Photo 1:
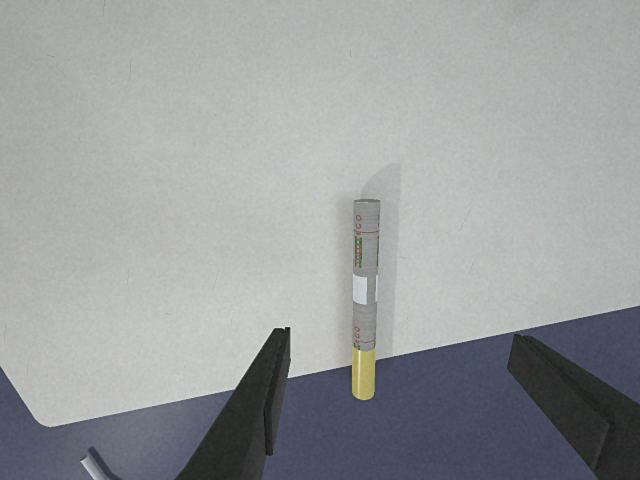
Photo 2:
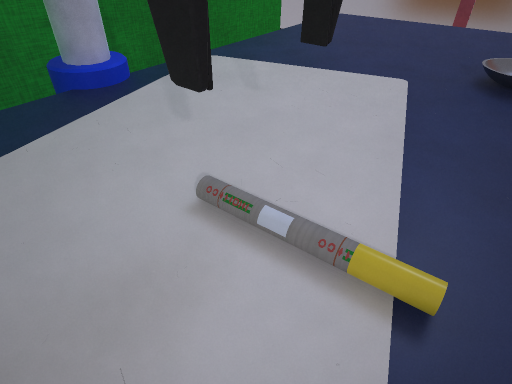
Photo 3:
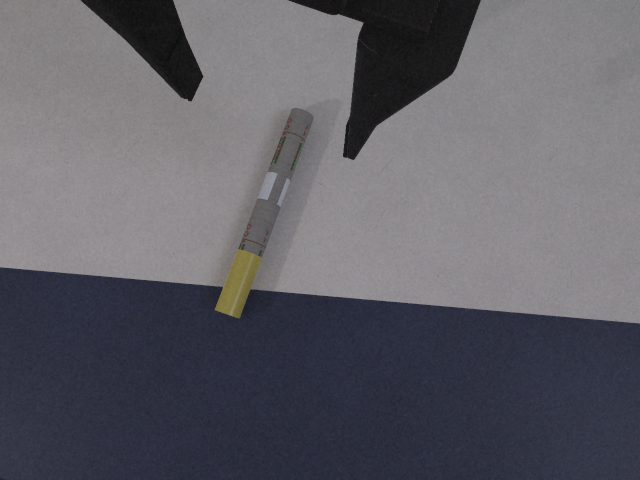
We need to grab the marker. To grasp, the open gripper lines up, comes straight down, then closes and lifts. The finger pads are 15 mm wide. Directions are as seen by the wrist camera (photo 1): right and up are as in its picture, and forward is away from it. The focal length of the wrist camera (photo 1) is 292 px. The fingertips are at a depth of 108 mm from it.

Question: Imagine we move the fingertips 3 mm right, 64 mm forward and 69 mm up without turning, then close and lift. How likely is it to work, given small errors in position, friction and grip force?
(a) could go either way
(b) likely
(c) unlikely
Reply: c
